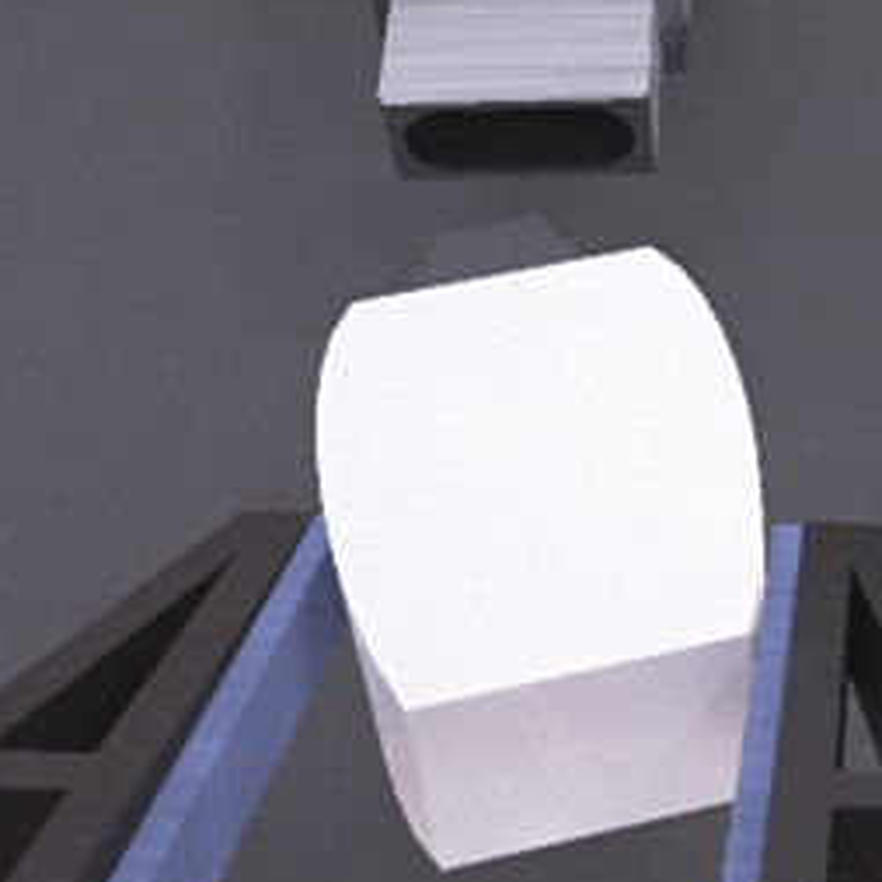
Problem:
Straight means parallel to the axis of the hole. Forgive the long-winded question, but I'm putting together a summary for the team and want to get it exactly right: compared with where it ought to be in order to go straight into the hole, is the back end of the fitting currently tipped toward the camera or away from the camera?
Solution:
Toward
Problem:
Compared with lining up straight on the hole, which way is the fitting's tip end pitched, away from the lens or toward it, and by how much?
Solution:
Away from the lens, 9°
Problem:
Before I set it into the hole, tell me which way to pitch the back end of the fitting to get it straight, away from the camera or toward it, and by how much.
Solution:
Away from the camera by 9°
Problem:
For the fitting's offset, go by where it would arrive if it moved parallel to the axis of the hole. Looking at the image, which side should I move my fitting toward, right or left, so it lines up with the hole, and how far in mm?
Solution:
Right, 1.2 mm
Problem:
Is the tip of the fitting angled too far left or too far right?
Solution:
Too far left
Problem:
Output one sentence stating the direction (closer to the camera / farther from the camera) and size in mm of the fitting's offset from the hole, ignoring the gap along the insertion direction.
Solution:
The fitting is 2.7 mm closer to the camera.
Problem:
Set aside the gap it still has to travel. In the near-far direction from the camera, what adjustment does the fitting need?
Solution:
Move it farther from the camera.
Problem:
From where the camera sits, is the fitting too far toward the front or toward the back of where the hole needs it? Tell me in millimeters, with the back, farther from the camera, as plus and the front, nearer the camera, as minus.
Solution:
-2.7 mm
